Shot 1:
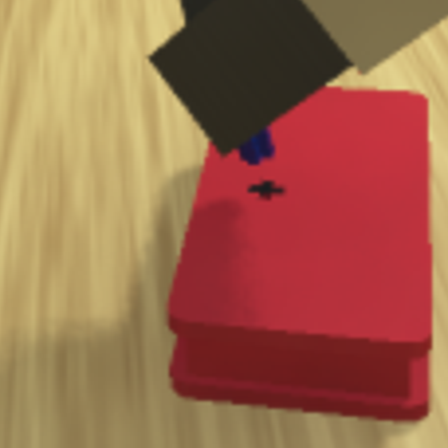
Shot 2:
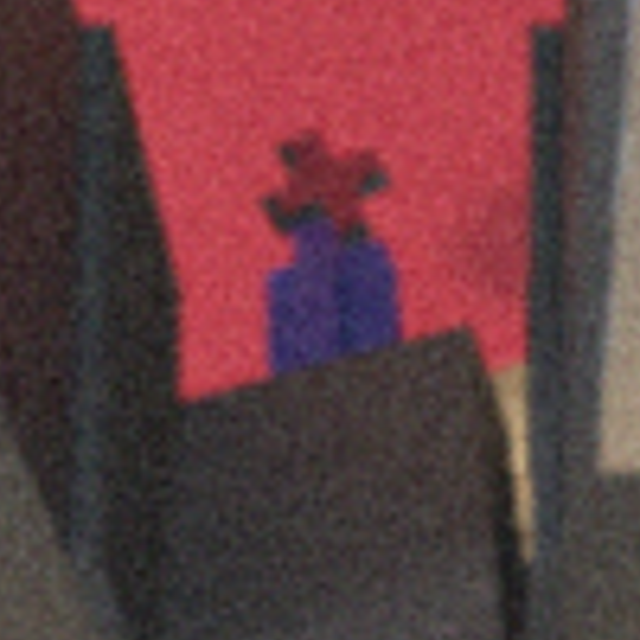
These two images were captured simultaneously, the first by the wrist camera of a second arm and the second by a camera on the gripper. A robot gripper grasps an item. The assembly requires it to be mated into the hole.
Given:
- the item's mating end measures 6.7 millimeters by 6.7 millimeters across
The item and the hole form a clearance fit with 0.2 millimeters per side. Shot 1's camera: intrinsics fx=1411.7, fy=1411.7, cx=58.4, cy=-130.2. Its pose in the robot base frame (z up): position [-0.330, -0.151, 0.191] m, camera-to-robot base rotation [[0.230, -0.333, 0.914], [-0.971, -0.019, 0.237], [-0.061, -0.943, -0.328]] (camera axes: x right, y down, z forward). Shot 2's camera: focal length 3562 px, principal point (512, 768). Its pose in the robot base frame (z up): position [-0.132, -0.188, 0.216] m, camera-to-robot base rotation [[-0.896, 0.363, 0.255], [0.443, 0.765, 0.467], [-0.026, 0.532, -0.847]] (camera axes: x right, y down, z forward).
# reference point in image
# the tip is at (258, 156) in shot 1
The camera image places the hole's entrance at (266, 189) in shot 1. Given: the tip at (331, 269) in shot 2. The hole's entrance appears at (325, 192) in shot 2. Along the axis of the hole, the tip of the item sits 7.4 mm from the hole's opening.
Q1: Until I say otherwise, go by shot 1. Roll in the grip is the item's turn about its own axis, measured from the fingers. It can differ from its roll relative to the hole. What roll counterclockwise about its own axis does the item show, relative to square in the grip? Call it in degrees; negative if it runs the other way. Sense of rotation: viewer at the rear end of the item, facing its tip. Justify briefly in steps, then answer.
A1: Across its tip, its midline runs from (242, 157) to (274, 156)
Square in the fingers, that would run from (244, 155) to (272, 158)
So it's rolled about 16° counterclockwise
Answer: 16

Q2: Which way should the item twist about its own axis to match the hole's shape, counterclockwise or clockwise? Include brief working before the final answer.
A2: Across its tip, its midline runs from (242, 157) to (274, 156)
Matched to the hole, that would run from (241, 159) to (275, 154)
So it's rolled about 10° clockwise
Answer: counterclockwise

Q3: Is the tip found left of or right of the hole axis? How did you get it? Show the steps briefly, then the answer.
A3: Tip at (258, 156), hole at (266, 189)
Gap along the axis ≈ 7.4 mm
Pushed straight in, it lands at (258, 189)
Its miss has a component of 7.5 px left
Scale that way ≈ 5.08 px/mm
Offset = 7.5 / 5.08 = 1.5 mm
Answer: left
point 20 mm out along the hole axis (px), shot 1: (264, 100)
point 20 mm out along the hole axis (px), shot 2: (296, 352)
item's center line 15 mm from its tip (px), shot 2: (340, 447)
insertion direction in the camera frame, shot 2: [0.03, -0.53, 0.85]
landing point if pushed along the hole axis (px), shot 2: (341, 213)

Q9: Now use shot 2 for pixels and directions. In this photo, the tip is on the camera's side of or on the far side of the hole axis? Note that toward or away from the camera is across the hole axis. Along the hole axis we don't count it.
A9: far side

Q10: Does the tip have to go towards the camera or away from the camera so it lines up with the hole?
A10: towards
